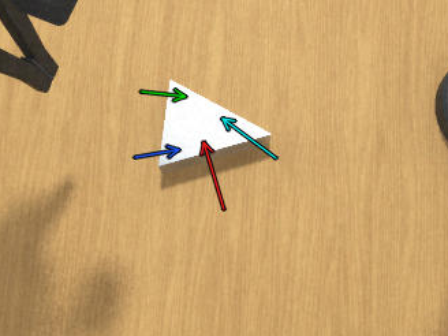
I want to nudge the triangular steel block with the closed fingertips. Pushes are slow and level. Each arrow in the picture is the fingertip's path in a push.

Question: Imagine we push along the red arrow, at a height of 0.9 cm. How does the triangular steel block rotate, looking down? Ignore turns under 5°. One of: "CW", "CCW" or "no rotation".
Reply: no rotation
